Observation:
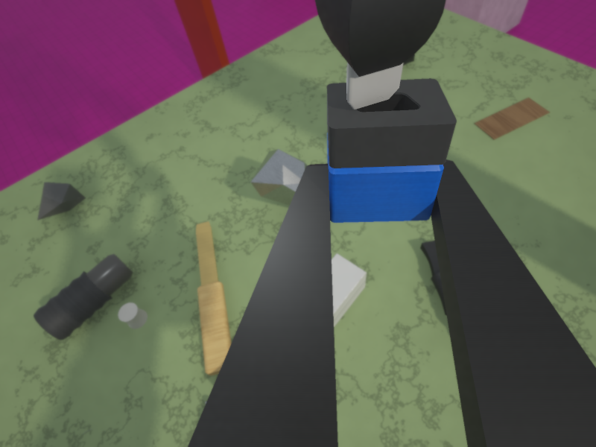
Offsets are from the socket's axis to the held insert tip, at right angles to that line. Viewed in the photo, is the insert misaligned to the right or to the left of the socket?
Left
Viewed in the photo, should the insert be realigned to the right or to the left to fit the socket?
Right
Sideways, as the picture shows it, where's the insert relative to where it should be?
Too far left
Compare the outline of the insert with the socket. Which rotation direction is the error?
Counterclockwise
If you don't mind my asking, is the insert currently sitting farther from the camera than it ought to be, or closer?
closer
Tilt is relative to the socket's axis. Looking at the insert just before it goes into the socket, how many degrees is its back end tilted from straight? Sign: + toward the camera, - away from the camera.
+8°
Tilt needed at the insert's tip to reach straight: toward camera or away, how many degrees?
Toward, 8°
